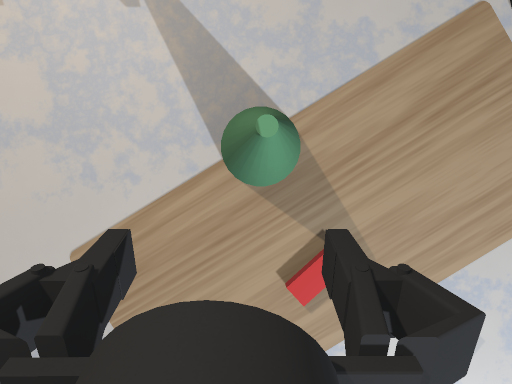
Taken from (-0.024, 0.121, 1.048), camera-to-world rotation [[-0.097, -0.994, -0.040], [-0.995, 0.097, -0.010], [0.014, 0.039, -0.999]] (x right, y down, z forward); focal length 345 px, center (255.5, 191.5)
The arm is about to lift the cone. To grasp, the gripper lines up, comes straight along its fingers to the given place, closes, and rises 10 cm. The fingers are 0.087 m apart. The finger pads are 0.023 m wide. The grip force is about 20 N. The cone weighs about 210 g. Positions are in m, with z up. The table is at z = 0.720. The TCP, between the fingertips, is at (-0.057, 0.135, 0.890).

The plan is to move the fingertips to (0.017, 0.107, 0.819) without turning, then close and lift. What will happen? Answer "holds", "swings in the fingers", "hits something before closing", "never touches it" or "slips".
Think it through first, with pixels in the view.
Open fingertips: (200, 113) and (332, 114)
Their height above the table: 0.099 m
Way in: clear.
The fingers overlap it by 0.034 m from their tips.
Width at the pads: 0.029 m
Once gripped, the pads press on it about 15° from head-on.
Weight: about 210 g
Center of mass: (262, 142)
The pads can hold that.
Answer: holds
